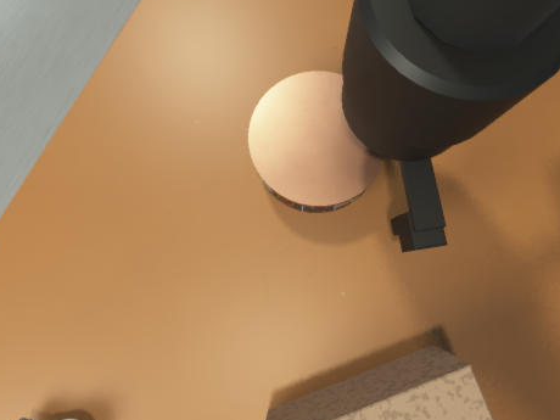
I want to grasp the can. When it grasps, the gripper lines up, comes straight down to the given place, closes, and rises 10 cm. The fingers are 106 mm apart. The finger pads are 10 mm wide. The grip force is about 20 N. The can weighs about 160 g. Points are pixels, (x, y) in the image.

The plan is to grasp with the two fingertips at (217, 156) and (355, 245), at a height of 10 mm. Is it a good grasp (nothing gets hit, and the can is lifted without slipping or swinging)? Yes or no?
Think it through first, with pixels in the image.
Way in: clear.
The fingers overlap it by 25 mm from their tips.
They meet a corner or a slope.
That's too steep for friction to hold.
Answer: No
